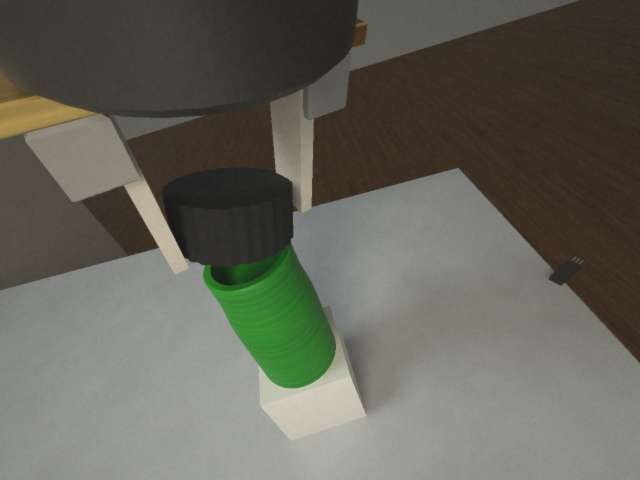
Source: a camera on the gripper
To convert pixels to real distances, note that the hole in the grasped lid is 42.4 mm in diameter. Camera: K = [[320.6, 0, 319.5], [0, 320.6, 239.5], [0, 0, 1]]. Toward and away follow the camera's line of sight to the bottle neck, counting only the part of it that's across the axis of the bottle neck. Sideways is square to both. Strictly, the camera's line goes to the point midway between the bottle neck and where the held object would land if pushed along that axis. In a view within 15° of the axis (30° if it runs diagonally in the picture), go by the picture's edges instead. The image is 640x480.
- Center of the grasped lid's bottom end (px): [235, 234]
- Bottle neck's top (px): [246, 256]
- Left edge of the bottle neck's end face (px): [204, 278]
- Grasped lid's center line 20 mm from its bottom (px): [230, 188]
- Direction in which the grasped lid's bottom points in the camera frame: [-0.02, 0.88, 0.48]
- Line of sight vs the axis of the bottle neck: 55°
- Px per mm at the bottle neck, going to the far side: 1.3
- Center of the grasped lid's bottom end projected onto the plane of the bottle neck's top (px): [247, 255]
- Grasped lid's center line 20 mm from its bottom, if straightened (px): [213, 194]
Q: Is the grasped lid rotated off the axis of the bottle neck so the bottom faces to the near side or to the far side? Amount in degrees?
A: Near side, 3°
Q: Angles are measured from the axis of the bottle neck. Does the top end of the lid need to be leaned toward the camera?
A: Yes
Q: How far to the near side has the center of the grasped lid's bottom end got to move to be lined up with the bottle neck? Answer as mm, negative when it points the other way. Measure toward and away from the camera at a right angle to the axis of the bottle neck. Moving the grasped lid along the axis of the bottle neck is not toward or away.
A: 0.2
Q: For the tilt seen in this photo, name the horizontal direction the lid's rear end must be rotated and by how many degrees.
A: Left, 19°
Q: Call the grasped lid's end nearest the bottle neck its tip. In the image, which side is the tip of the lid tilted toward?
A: Left
